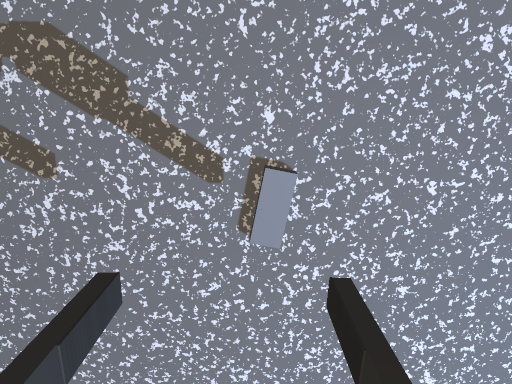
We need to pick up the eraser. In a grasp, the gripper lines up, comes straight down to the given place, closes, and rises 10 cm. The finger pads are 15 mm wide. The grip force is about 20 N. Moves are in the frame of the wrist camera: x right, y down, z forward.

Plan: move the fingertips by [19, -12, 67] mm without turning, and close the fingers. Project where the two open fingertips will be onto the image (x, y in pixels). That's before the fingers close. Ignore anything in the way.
[196, 236] and [332, 239]

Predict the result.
It's held firmly, and lifts cleanly.

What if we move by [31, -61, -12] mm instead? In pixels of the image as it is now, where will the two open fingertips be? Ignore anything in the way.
[186, 142] and [412, 149]

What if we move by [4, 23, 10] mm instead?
[138, 329] and [330, 333]

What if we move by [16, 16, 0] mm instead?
[157, 323] and [363, 327]

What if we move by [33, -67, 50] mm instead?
[213, 149] and [362, 154]

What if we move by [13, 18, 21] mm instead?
[166, 309] and [343, 312]

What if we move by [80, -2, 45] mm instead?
[293, 259] and [446, 263]
